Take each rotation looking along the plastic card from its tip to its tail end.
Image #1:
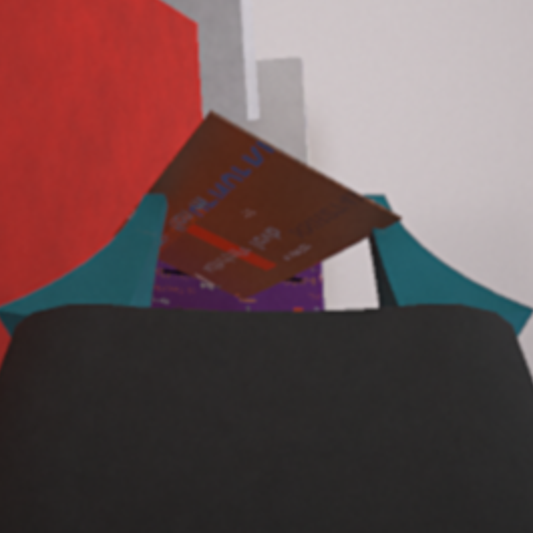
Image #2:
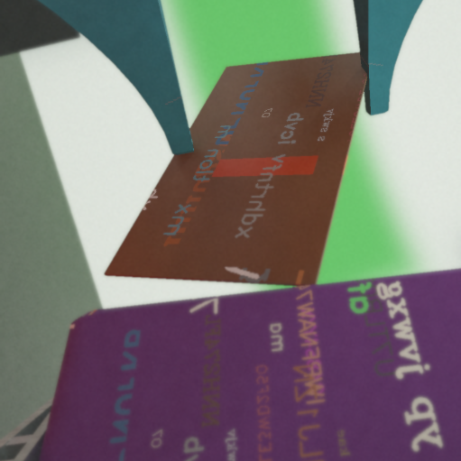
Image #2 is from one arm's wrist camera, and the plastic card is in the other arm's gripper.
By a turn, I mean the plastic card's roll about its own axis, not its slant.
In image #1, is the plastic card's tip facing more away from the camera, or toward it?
away

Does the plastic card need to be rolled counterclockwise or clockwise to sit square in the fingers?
clockwise

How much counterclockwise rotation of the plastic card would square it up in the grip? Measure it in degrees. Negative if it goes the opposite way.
-15.6
